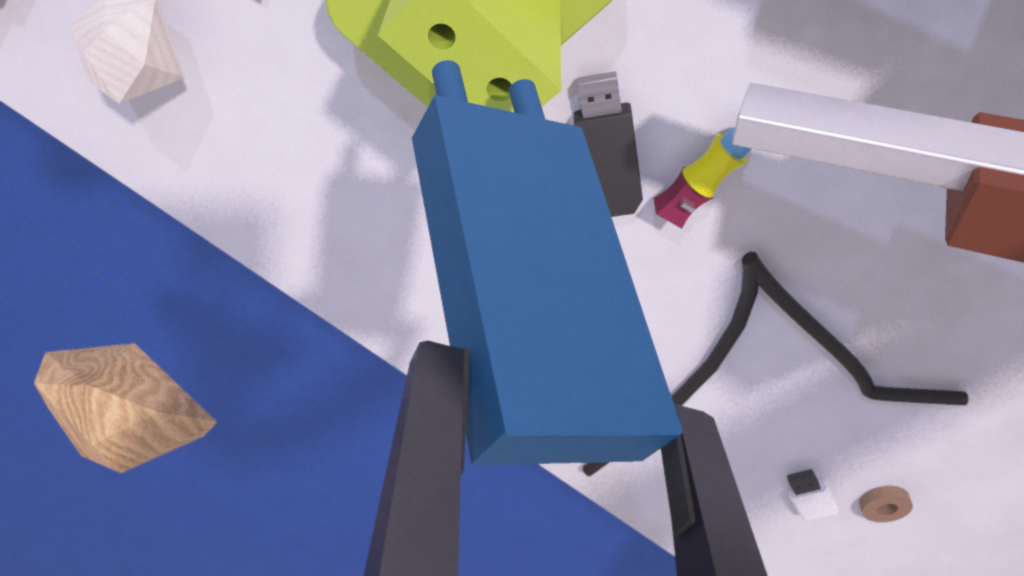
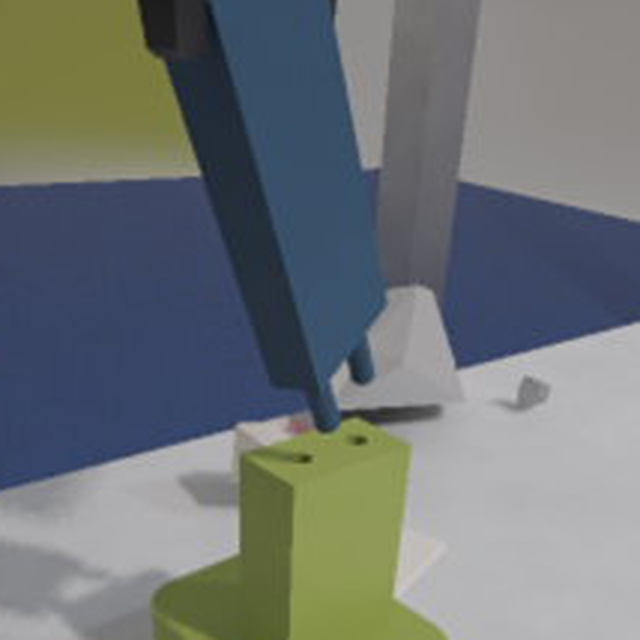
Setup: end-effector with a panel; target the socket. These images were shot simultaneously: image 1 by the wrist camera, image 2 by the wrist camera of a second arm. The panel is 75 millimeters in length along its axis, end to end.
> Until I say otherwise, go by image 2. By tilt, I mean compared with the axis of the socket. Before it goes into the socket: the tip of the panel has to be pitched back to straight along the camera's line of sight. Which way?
Toward the lens
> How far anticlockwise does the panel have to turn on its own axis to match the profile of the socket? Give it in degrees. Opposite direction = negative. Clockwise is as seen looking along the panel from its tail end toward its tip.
-19
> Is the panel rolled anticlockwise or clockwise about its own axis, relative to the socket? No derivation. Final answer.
anticlockwise
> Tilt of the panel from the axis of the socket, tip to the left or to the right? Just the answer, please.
right
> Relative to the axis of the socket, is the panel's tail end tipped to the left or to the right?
left
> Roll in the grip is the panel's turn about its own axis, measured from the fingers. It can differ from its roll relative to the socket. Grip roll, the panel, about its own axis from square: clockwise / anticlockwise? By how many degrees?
5° clockwise
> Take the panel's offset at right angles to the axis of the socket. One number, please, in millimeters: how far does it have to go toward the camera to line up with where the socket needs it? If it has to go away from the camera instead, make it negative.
-3.6 mm
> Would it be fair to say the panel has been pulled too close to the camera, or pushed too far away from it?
pulled
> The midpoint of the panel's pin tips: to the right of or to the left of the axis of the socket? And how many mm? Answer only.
3.4 mm right
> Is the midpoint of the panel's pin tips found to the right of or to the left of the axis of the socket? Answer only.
right
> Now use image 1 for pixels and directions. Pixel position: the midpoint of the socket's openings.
(471, 63)
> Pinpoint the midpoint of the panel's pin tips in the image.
(484, 78)
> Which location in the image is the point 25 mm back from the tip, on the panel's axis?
(510, 178)
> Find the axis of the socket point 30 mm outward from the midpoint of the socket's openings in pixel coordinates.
(458, 144)
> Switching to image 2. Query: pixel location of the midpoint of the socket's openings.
(328, 448)
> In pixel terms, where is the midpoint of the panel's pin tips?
(347, 402)
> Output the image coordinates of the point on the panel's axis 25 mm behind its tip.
(318, 293)
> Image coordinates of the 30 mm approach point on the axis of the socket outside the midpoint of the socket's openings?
(336, 310)
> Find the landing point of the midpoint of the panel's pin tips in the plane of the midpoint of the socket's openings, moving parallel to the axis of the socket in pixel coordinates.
(343, 457)
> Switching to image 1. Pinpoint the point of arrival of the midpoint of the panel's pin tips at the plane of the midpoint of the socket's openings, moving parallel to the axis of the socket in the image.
(488, 48)
